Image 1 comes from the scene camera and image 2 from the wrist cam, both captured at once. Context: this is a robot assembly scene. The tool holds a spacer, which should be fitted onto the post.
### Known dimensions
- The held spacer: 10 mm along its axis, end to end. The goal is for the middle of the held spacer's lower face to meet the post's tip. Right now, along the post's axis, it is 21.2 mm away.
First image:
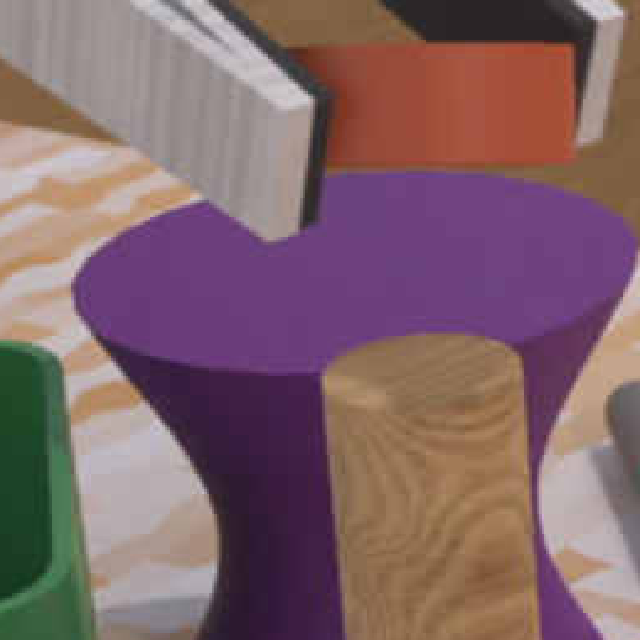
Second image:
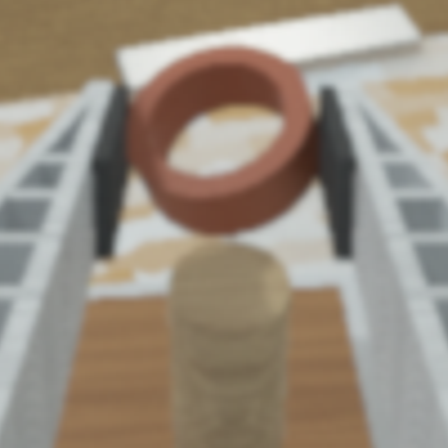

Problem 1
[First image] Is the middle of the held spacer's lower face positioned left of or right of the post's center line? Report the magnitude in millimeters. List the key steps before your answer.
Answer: Lower end at (428, 165), post at (421, 371)
Gap along the axis ≈ 21.2 mm
Pushed straight on, it lands at (444, 384)
Its miss has a component of 21.8 px right
Scale that way ≈ 10.79 px/mm
Offset = 21.8 / 10.79 = 2.0 mm
So: Right, 2.0 mm
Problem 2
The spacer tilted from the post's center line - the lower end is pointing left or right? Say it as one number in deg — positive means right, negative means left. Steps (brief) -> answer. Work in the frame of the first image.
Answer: Lower end at (428, 165)
10 mm back along its center line: (426, 52)
If it were straight, that would be at (420, 57)
The difference has a component of 6.5 px right
At about 11.29 px/mm, that's 6.5 / 11.29 = 0.6 mm
Its back end leans asin(0.6 / 10) = 3° that way, so its lower end points left
So: -3
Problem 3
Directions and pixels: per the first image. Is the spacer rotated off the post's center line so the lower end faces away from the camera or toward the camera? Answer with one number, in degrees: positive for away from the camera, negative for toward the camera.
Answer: -18
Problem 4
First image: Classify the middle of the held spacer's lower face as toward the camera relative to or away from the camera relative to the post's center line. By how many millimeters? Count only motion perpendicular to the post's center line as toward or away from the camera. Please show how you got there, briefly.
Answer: The first image: lower end at (428, 165), post at (421, 371)
The second image: lower end at (232, 160), post at (229, 284)
Let g be the gap along the axis, d the offset away from the first image's camera, and s the offset to the right in the first image
s ≈ 2.0 mm
In the first image it looks 18.2 mm out along the axis: 0.92 g + 0.38 d = 18.2
In the second image it looks 17.5 mm out along the axis: 0.68 g - 0.6 d + 0.42 s = 17.5
Solving: g = 21.3 mm, d = -3.6 mm
So: Toward, 3.6 mm
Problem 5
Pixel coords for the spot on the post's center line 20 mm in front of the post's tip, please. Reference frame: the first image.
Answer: (405, 167)
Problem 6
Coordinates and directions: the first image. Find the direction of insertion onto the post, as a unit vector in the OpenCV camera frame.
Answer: [0.05, 0.92, 0.40]
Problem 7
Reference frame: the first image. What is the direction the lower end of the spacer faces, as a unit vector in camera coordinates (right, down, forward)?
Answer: [0.01, 1.00, 0.09]
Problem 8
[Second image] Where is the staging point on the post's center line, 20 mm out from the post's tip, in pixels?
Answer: (229, 185)
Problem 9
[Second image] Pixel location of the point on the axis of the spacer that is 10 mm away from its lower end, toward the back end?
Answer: (216, 117)
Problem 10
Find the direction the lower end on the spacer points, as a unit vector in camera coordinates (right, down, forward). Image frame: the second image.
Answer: [0.22, 0.63, 0.75]
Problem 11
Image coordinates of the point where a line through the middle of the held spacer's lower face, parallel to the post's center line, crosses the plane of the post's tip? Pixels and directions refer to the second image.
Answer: (231, 264)
